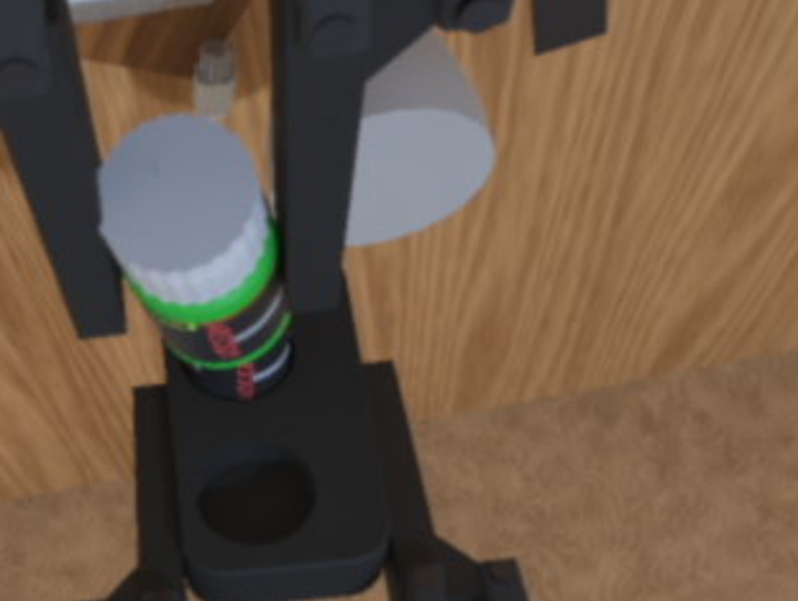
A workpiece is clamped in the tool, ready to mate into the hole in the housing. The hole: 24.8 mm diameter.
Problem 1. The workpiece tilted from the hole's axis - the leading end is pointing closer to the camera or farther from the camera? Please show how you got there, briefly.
Leading end at [223, 303]
30 mm back along its center line: [190, 229]
If it were straight, that would be at [218, 163]
The difference has a component of 55.5 px closer to the camera
At about 5.69 px/mm, that's 55.5 / 5.69 = 9.8 mm
Its tail end leans asin(9.8 / 30) = 19° that way, so its leading end points farther from the camera
Answer: Farther
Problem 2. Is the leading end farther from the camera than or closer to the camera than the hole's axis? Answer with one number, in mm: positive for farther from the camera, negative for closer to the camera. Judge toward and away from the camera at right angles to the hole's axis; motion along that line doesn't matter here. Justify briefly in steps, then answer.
Leading end at [223, 303], hole at [255, 491]
Gap along the axis ≈ 61.4 mm
Pushed straight in, it lands at [230, 497]
Its miss has a component of 5.0 px closer to the camera
Scale that way ≈ 4.3 px/mm
Offset = 5.0 / 4.3 = 1.2 mm
Answer: -1.2
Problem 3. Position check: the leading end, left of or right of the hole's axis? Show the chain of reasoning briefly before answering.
Leading end at [223, 303], hole at [255, 491]
Gap along the axis ≈ 61.4 mm
Pushed straight in, it lands at [230, 497]
Its miss has a component of 24.4 px left
Scale that way ≈ 4.94 px/mm
Offset = 24.4 / 4.94 = 4.9 mm
Answer: Left
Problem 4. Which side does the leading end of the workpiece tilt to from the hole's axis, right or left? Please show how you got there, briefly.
Leading end at [223, 303]
30 mm back along its center line: [190, 229]
If it were straight, that would be at [218, 163]
The difference has a component of 28.3 px left
At about 7.38 px/mm, that's 28.3 / 7.38 = 3.8 mm
Its tail end leans asin(3.8 / 30) = 7° that way, so its leading end points right
Answer: Right
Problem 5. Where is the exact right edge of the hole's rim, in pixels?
[316, 490]
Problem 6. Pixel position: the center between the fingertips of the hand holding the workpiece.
[201, 279]
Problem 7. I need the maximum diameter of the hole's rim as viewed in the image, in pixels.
122 px
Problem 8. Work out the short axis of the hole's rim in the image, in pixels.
105 px
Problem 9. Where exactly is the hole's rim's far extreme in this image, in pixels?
[253, 439]
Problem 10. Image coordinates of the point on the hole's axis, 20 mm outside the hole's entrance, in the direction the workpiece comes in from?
[254, 438]
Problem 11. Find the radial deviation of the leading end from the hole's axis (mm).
5.1 mm
